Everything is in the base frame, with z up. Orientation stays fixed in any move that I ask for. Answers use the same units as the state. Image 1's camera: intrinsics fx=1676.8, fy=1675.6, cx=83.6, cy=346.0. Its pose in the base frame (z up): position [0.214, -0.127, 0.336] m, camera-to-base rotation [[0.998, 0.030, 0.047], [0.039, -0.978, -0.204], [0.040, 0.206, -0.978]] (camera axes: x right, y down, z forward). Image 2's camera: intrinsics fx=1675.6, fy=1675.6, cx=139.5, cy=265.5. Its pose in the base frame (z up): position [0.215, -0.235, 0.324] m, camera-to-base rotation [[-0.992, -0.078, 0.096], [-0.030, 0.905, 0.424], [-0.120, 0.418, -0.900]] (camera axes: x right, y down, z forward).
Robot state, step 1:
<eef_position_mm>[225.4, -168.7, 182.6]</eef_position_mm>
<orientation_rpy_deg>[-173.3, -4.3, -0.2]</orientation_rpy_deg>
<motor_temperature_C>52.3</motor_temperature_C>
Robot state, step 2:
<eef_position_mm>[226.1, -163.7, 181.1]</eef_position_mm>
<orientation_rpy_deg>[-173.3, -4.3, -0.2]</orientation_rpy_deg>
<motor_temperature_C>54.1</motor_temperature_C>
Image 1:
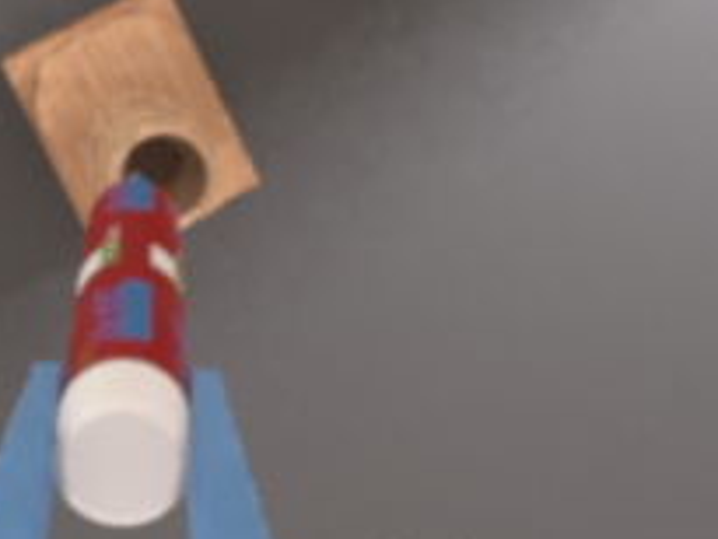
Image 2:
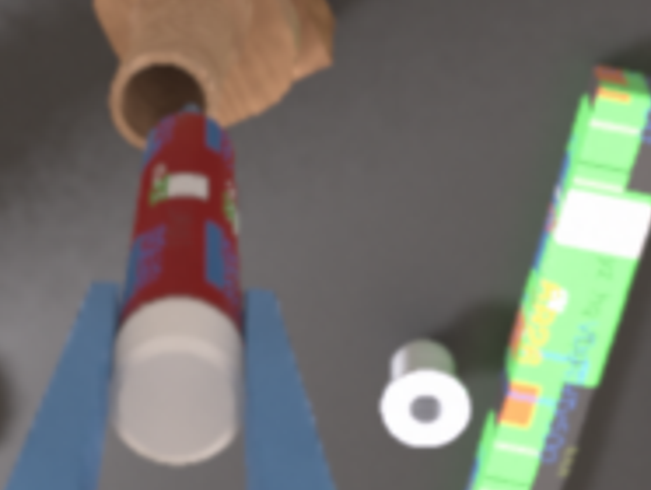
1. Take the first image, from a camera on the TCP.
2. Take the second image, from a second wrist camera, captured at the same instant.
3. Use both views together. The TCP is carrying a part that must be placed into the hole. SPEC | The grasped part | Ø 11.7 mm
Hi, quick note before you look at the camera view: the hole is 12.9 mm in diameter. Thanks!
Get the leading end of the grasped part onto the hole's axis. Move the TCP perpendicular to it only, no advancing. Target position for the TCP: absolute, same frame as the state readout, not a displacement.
[230.2, -163.8, 181.1]
